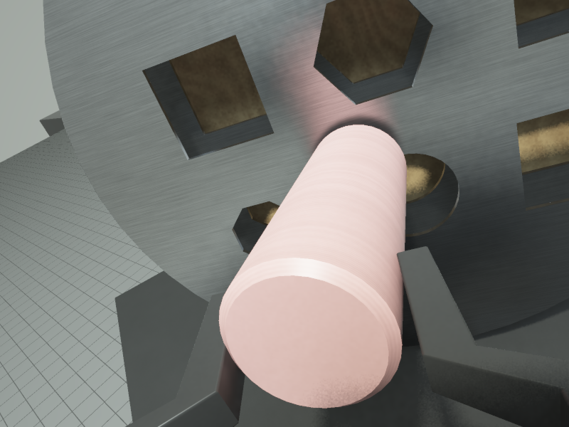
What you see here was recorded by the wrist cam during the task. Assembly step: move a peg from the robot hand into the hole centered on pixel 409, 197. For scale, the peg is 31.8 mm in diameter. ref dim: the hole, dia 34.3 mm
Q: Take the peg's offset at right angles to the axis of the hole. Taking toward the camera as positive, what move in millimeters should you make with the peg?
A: -17 mm
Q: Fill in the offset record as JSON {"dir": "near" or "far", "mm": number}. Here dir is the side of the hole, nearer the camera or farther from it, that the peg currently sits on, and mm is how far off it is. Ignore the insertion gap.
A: {"dir": "near", "mm": 17}
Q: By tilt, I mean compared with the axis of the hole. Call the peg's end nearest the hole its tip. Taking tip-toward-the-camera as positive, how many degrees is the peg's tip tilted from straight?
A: -8 degrees
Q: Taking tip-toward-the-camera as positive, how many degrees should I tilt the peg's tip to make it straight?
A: 8 degrees
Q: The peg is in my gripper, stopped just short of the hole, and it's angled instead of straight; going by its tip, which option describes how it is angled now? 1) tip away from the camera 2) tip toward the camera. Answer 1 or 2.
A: 1
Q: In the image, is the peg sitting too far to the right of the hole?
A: No
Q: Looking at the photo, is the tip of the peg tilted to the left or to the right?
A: To the right.
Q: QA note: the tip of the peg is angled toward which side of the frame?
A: Right
